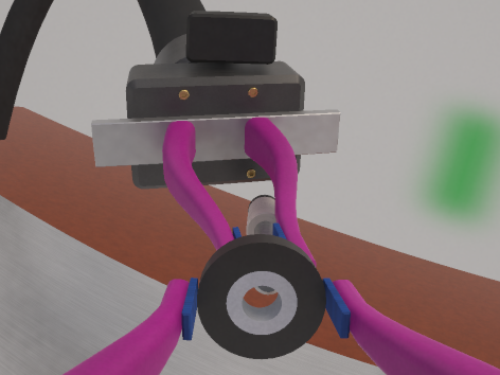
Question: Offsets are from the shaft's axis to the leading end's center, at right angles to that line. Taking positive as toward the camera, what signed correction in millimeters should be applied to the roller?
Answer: +1.7 mm
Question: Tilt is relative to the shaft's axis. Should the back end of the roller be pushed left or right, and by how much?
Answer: Left, 3°
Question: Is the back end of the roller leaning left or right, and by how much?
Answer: Right, 3°
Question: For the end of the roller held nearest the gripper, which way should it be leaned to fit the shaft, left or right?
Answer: left
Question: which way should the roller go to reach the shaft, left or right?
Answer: right
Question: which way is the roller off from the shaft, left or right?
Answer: left
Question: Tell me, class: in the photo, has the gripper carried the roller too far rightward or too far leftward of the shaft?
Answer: It has carried it too far leftward.
